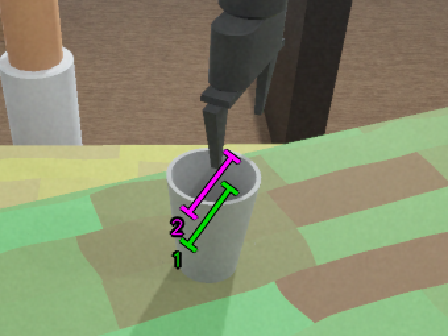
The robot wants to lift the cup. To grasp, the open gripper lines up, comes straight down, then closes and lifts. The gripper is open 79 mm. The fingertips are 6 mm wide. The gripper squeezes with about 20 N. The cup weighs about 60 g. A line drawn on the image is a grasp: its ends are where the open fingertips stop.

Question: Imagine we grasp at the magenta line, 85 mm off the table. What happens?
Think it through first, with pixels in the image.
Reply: Open fingertips: (188, 212) and (231, 156)
Way in: clear.
The fingers overlap it by 8 mm from their tips.
Width at the pads: 71 mm
Once gripped, the pads press on it head-on.
Weight: about 60 g
Center of mass: (210, 222), 1 mm horizontally from the middle of where it's gripped
The pads can hold that.
Answer: It's held firmly, and lifts cleanly.
